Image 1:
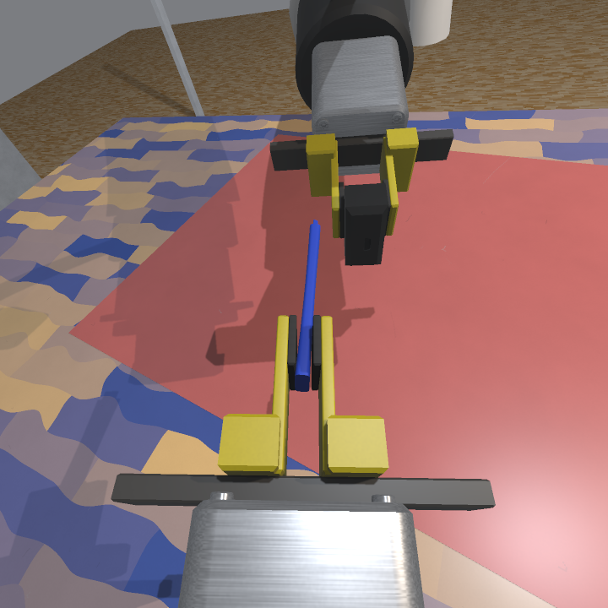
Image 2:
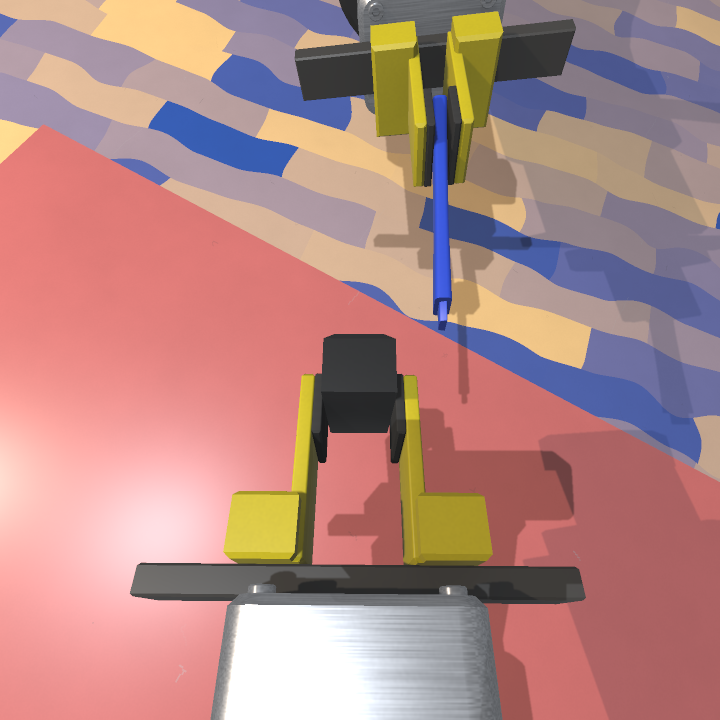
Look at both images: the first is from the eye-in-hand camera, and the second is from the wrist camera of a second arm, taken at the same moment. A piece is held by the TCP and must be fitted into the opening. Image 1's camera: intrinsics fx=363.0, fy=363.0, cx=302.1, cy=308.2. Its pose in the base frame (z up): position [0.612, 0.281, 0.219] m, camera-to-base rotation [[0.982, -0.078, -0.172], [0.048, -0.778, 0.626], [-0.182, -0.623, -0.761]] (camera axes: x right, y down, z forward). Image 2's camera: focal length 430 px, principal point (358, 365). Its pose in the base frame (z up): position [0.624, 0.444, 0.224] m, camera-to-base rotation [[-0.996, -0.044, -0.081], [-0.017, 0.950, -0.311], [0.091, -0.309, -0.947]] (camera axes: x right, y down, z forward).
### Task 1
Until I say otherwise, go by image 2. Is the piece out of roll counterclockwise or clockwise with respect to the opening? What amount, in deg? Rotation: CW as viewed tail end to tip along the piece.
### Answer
Clockwise, 6 deg
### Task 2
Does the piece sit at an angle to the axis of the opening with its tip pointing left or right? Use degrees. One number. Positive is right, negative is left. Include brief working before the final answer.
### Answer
Tip at (442, 325)
50 mm back along its center line: (439, 165)
If it were straight, that would be at (430, 178)
The difference has a component of 7.9 px right
At about 3.46 px/mm, that's 7.9 / 3.46 = 2.3 mm
Its tail end leans asin(2.3 / 50) = 3° that way, so its tip points left
So: -3
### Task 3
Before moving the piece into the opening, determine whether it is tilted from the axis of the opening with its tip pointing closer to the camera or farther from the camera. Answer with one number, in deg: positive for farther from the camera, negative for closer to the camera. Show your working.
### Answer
Tip at (442, 325)
50 mm back along its center line: (439, 165)
If it were straight, that would be at (430, 178)
The difference has a component of 12.5 px closer to the camera
At about 2.77 px/mm, that's 12.5 / 2.77 = 4.5 mm
Its tail end leans asin(4.5 / 50) = 5° that way, so its tip points farther from the camera
So: 5
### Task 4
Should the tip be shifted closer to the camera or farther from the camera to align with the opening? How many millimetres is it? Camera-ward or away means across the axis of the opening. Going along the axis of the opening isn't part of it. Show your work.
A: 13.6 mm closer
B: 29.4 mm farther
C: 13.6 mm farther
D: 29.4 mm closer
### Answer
Image 2: tip at (442, 325), opening at (355, 362)
Image 1: tip at (315, 226), opening at (367, 244)
Let g be the gap along the axis, d the offset away from image 2's camera, and s the offset to the right in image 2
s ≈ 23.3 mm
In image 2 it looks 9.5 mm out along the axis: 0.91 g - 0.4 d + 0.04 s = 9.5
In image 1 it looks -9.9 mm out along the axis: 0.73 g + 0.67 d - 0.14 s = -9.9
Solving: g = 3.4 mm, d = -13.6 mm
So: C
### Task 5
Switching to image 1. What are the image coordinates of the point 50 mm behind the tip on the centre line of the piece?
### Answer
(307, 325)
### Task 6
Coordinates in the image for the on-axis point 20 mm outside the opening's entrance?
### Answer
(370, 280)
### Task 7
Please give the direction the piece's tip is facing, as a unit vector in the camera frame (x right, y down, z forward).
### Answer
[0.08, -0.78, 0.62]
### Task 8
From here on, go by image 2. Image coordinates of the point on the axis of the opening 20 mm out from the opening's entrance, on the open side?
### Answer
(356, 301)
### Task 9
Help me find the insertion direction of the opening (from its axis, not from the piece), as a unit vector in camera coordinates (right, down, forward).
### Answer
[-0.01, 0.92, -0.40]
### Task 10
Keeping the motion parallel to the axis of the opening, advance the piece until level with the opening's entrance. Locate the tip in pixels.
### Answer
(443, 337)
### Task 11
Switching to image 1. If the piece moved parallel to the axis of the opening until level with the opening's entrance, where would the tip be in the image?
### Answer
(315, 220)
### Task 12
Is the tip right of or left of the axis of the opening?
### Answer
Left
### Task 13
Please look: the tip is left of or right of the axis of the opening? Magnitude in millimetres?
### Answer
Left, 21.5 mm
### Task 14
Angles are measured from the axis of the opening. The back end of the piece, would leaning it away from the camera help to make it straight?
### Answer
Yes
